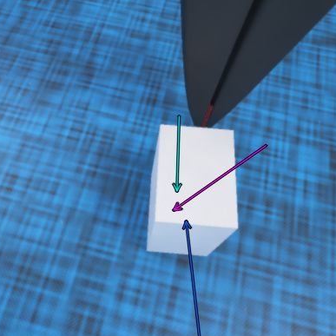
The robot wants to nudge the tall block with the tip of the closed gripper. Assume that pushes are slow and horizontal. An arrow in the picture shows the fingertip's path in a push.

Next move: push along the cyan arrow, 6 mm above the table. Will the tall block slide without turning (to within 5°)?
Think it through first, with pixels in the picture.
The push goes from (179, 116) to (176, 191).
In the picture, it goes mostly down.
The center of mass is at (185, 196). Projected to the push's height, it's at (179, 211).
The push's line passes through the center of mass.
Pushing down, through the center of mass, slides it with almost no turn.
Answer: Yes
